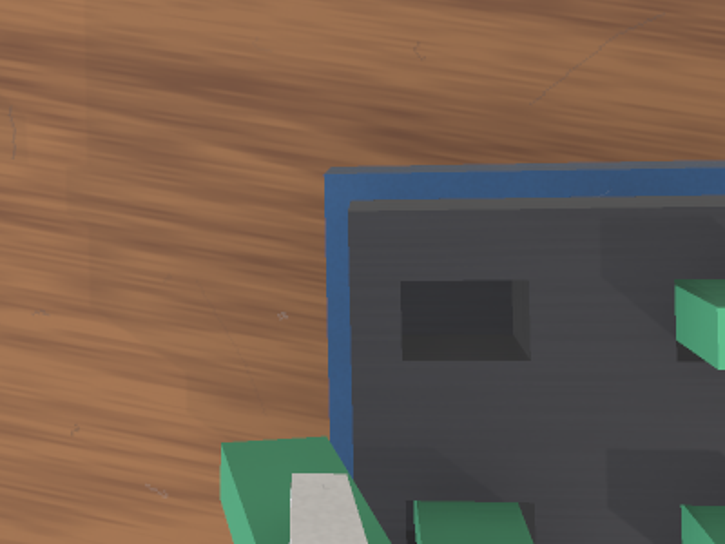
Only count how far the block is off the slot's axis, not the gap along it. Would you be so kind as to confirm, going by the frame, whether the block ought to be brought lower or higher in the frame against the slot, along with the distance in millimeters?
Higher, 18.2 mm
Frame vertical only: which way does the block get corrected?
Toward the top
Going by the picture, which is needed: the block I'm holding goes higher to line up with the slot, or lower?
higher
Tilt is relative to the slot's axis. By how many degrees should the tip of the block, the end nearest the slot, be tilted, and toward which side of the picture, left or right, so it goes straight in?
16° to the right
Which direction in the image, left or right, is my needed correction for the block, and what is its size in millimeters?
Right, 25.7 mm
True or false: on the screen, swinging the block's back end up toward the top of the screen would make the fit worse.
False
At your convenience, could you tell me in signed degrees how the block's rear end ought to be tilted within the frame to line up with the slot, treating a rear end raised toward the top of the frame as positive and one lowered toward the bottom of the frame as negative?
+6°
